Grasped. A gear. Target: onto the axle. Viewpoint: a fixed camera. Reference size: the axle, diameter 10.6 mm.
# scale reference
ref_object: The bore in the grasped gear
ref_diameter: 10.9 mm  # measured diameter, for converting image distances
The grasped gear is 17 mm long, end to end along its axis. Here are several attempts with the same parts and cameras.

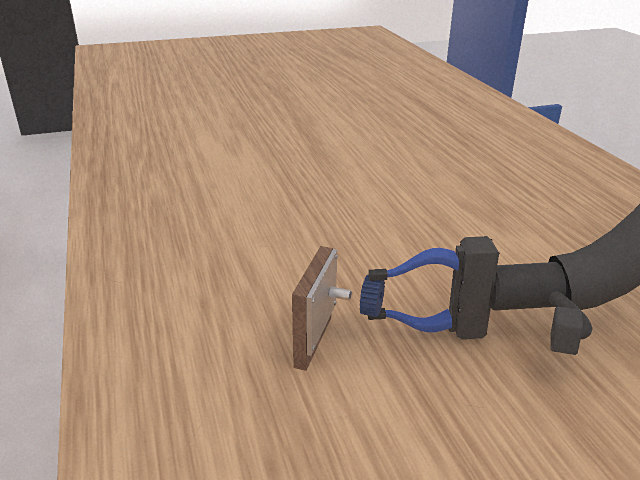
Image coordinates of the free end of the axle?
(351, 295)

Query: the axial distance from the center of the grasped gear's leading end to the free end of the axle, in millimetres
11

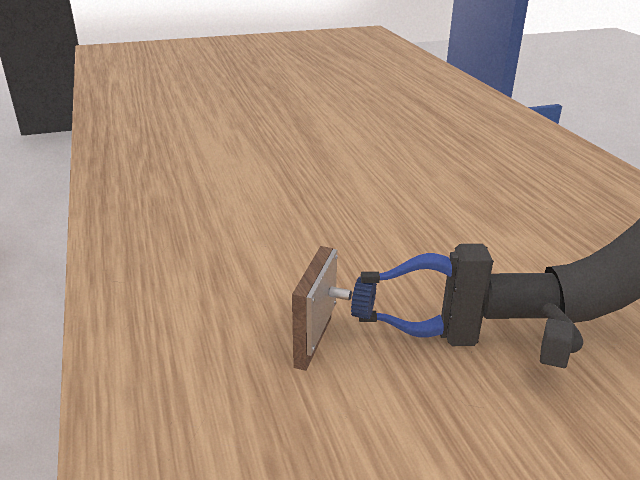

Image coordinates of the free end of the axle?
(351, 295)

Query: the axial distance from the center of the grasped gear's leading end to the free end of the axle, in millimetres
4

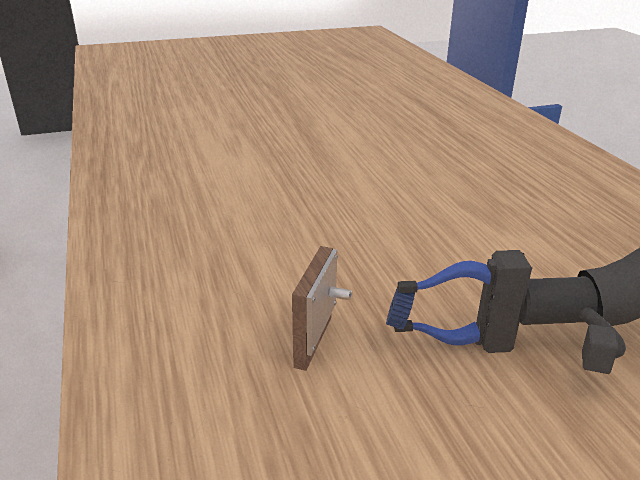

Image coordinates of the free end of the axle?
(351, 295)

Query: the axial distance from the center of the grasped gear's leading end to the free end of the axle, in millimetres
41
